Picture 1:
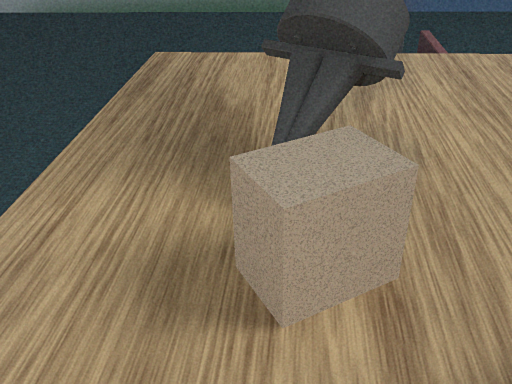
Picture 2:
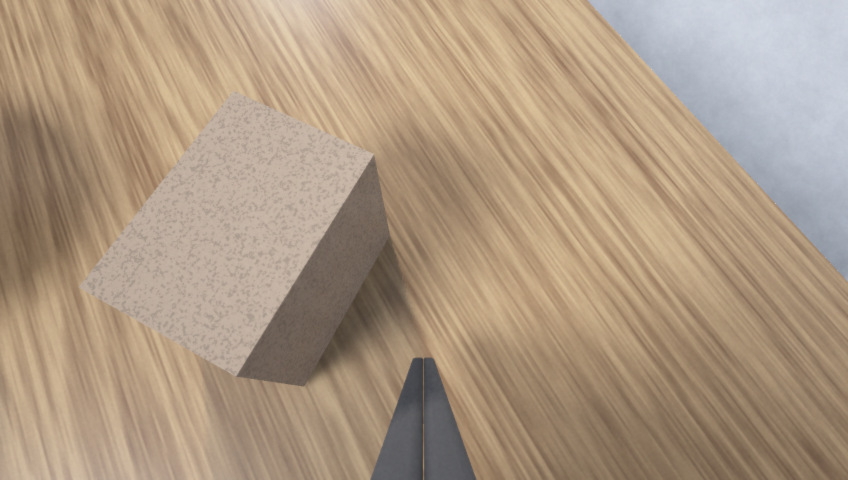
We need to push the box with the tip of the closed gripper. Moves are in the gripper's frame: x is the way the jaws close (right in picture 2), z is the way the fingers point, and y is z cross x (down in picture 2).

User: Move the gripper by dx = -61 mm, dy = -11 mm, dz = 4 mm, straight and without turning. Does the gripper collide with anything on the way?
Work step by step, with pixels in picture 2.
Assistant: Path of the gripper's tip: [423, 365] to [222, 327]
Height above the table: 20 mm to 25 mm
After 32 mm, a finger hits the box at [306, 339].
Answer: Yes
